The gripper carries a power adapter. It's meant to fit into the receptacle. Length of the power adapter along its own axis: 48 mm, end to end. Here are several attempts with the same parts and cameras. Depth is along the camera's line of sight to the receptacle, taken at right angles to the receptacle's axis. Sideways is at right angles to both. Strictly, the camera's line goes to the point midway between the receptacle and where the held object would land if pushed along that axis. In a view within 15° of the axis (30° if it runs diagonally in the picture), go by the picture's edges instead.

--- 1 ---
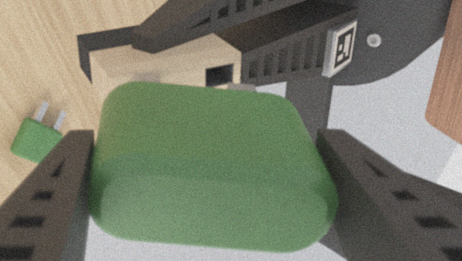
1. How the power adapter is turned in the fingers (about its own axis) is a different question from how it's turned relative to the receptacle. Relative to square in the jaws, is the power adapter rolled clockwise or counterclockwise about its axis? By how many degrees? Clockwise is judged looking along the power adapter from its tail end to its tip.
6.2° clockwise

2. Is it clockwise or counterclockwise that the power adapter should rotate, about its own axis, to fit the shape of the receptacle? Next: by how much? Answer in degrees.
8.3° counterclockwise

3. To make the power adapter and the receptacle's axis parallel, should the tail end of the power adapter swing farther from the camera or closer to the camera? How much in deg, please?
13.7° farther

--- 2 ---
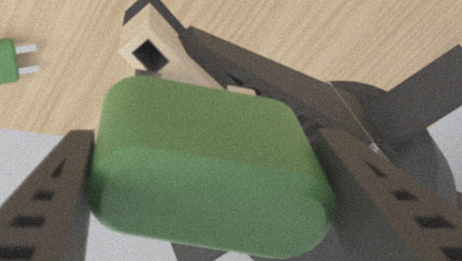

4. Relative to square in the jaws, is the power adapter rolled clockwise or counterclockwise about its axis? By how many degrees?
11.6° clockwise

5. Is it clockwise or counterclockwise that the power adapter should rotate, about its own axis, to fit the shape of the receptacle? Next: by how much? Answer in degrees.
36.9° clockwise

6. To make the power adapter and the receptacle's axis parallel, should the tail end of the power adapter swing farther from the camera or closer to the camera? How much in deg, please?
0.6° closer

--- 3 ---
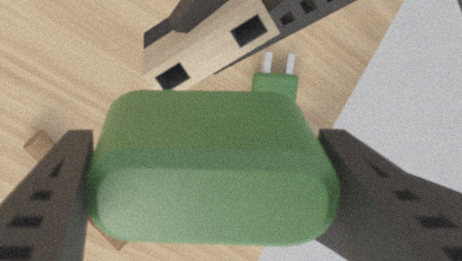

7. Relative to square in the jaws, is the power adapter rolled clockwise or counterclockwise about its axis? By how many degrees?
0.1° clockwise

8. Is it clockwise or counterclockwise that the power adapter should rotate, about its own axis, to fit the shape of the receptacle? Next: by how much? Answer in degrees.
33.7° counterclockwise

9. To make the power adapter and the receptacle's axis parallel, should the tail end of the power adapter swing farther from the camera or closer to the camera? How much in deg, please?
6.0° farther

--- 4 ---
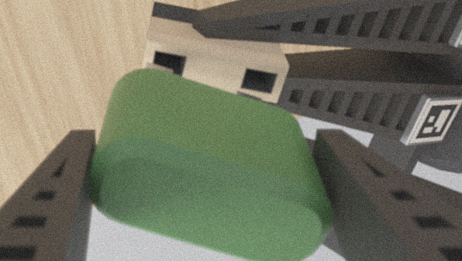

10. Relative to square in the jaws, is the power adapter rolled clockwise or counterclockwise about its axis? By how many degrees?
18.0° clockwise

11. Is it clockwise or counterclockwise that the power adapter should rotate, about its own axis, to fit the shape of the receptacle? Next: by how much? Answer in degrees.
7.3° counterclockwise

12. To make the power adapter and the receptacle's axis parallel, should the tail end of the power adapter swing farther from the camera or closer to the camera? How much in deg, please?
0.0°

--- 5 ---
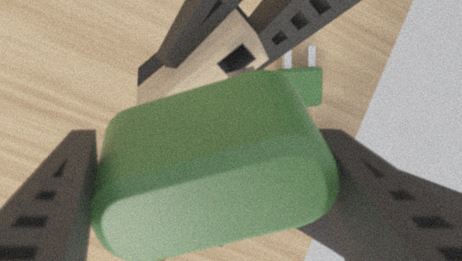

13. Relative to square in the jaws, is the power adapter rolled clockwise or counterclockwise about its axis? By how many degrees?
18.5° counterclockwise

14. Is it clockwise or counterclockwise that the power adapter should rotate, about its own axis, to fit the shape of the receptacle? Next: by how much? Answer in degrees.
23.5° counterclockwise

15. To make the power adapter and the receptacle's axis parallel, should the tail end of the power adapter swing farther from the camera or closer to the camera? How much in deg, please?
2.1° farther

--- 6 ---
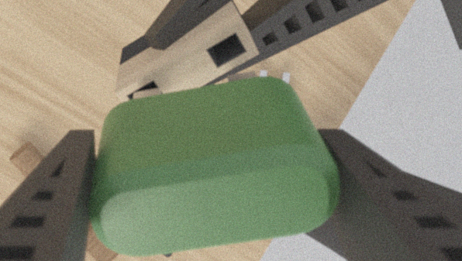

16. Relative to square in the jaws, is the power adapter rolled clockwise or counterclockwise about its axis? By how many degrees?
11.3° counterclockwise

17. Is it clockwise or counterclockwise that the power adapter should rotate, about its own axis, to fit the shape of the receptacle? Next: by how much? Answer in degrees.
20.8° counterclockwise

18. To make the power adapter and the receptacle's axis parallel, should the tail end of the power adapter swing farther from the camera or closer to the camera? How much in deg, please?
0.2° closer

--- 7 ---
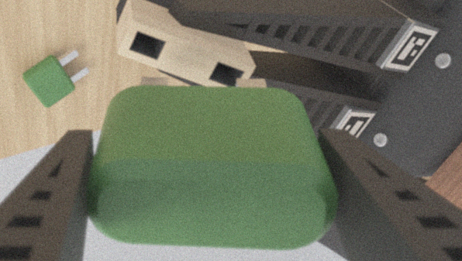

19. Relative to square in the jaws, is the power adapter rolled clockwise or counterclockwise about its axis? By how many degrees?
0.1° clockwise

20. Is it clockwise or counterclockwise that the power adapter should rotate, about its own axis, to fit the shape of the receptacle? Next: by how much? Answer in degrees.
23.7° clockwise

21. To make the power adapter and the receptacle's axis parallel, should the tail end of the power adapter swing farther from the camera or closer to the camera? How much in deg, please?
4.7° farther
